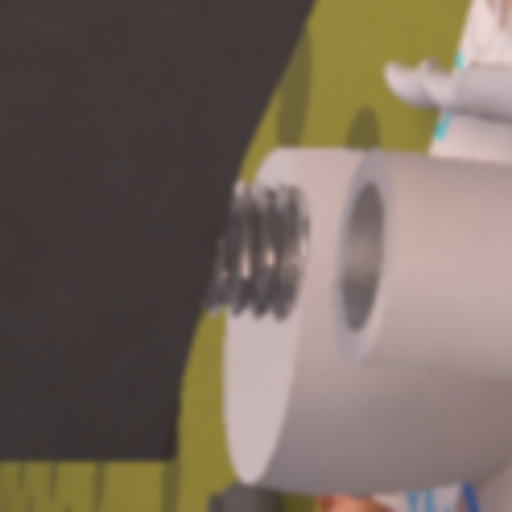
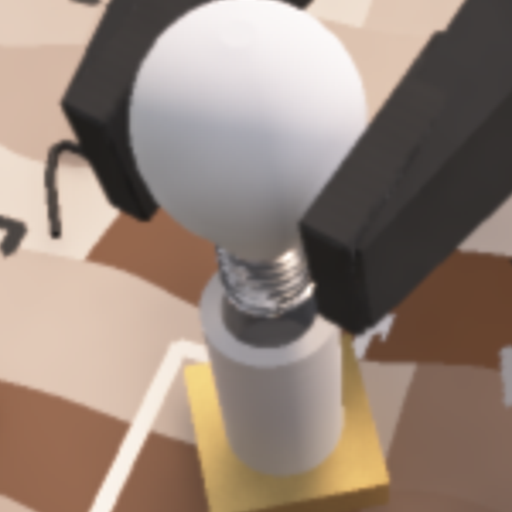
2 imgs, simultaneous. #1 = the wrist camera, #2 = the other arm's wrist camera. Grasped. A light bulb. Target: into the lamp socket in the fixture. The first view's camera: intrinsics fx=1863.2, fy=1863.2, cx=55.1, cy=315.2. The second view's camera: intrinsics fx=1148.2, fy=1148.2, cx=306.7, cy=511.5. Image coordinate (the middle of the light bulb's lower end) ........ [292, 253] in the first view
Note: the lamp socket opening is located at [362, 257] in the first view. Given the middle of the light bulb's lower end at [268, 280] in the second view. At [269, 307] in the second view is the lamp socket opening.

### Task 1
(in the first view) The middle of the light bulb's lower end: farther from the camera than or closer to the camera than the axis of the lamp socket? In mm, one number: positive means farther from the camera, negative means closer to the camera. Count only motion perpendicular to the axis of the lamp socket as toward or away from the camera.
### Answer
-0.3
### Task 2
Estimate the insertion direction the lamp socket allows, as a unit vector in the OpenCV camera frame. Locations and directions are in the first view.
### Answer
[0.99, 0.09, 0.10]
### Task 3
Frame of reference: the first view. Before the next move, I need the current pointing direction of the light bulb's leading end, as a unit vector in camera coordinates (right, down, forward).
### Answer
[0.99, 0.09, 0.10]
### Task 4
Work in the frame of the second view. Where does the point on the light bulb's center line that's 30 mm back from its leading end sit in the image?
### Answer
[246, 105]
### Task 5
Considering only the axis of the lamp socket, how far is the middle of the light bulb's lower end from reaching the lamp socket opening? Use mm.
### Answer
6.1 mm
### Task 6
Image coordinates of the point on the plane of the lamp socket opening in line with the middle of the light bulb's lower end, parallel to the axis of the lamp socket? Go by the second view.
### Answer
[271, 308]
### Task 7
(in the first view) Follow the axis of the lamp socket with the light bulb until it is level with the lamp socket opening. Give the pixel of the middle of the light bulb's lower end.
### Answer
[362, 260]
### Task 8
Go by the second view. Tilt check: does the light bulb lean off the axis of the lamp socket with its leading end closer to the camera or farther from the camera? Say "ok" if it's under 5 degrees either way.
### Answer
ok
